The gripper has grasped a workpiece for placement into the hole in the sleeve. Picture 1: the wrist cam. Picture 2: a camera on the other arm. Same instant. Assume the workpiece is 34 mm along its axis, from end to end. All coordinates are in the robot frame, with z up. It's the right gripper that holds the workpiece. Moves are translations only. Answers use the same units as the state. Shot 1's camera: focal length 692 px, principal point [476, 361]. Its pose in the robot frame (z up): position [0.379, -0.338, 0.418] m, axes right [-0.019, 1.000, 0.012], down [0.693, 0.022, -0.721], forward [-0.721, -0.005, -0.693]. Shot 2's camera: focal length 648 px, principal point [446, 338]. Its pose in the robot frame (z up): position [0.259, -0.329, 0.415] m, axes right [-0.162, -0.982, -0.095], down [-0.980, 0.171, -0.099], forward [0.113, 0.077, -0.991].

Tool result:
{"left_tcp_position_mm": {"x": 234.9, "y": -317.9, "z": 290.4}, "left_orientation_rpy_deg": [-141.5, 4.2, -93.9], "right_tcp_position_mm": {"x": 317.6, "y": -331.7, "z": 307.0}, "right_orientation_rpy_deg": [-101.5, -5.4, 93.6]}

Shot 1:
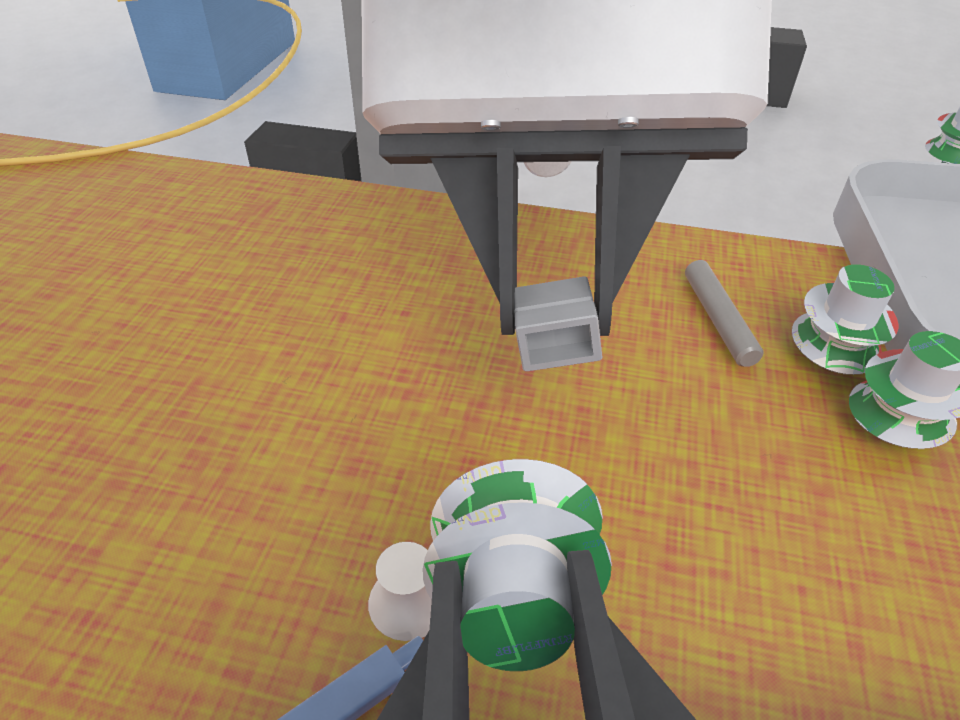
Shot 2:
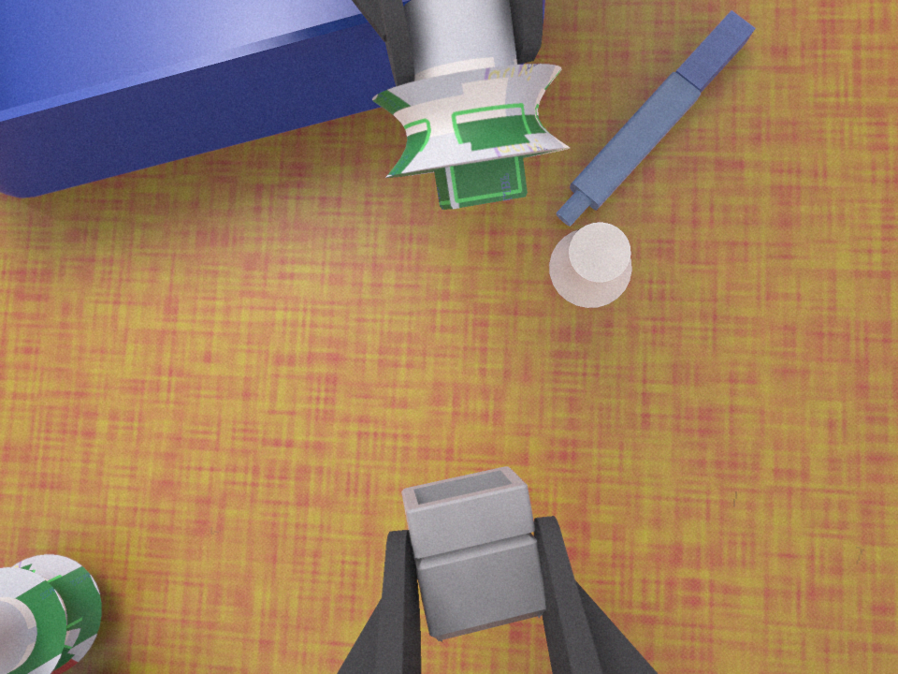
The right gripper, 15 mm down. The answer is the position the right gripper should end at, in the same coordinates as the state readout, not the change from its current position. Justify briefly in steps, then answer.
Now at {"x": 317.6, "y": -331.7, "z": 307.0}
Move by {"x": 0.0, "y": 0.0, "z": -15.0}
x: 317.6 + 0.0 = 317.6
y: -331.7 + 0.0 = -331.7
z: 307.0 - 15.0 = 292.0
Answer: {"x": 317.6, "y": -331.7, "z": 292.0}
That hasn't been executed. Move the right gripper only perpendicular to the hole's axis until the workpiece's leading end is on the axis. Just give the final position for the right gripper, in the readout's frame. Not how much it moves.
{"x": 316.2, "y": -319.1, "z": 314.5}
